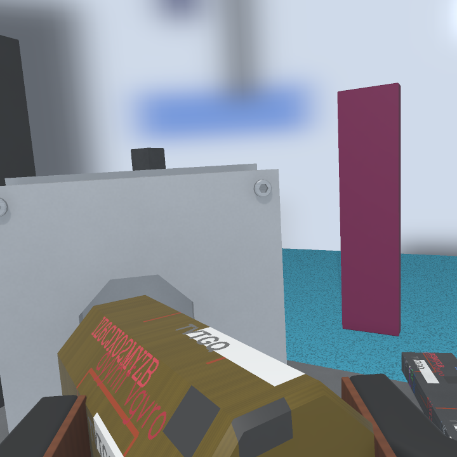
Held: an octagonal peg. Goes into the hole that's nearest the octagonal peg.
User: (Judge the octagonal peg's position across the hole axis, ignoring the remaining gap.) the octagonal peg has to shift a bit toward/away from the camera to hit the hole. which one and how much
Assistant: toward, 3 mm
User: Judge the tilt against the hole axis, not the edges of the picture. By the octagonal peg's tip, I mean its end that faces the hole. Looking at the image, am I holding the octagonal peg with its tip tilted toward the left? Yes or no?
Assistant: Yes
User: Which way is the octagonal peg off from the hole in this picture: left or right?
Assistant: left
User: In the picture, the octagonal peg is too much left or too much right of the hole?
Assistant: Too much left
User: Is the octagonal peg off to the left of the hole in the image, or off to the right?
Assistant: It's off to the left.
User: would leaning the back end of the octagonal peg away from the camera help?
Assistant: yes
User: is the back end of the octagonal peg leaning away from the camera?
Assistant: no
